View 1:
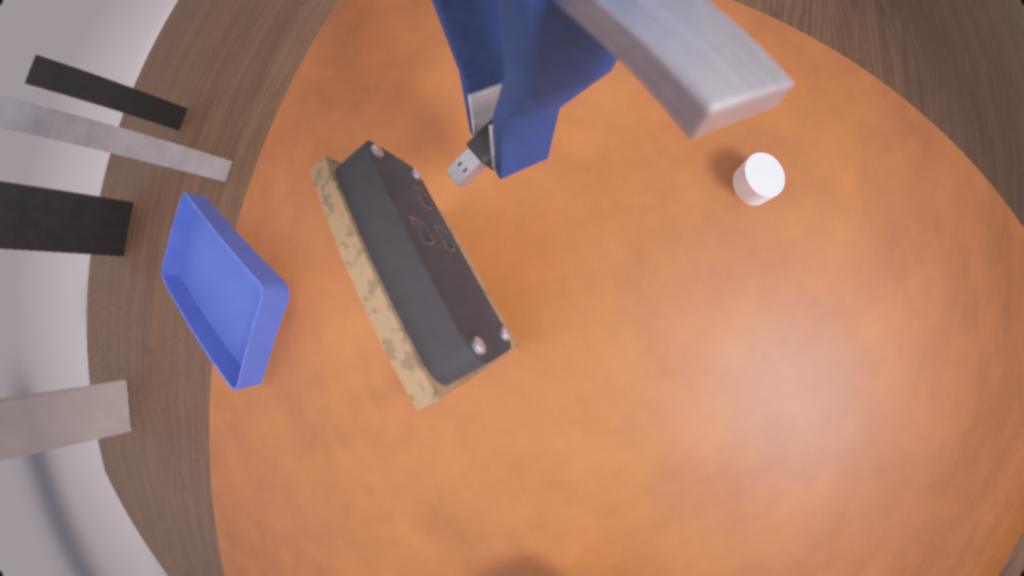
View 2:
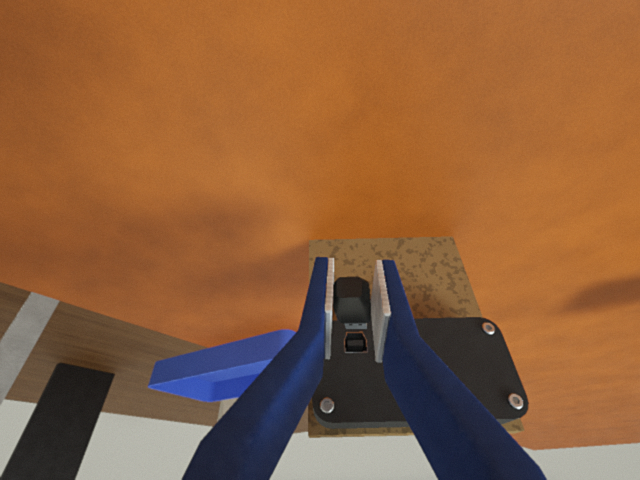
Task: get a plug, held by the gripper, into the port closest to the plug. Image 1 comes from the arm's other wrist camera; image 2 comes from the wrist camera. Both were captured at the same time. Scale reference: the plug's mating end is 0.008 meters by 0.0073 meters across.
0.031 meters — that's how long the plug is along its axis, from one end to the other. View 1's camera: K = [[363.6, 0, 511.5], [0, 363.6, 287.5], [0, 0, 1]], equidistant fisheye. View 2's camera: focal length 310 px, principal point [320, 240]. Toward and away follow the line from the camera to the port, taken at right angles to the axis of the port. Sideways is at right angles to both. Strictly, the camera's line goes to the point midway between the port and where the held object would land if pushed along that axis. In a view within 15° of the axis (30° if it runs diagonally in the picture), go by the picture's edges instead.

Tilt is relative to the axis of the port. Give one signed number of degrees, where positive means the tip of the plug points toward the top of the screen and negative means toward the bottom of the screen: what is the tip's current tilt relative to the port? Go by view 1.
-10

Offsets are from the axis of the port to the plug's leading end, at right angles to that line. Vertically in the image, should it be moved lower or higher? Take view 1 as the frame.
Higher

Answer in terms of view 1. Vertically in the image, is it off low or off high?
Low

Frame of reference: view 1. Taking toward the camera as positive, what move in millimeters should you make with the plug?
3.6 mm

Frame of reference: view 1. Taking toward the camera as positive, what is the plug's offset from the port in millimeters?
-3.6 mm

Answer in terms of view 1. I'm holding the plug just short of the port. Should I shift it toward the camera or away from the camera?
I should shift it toward the camera.
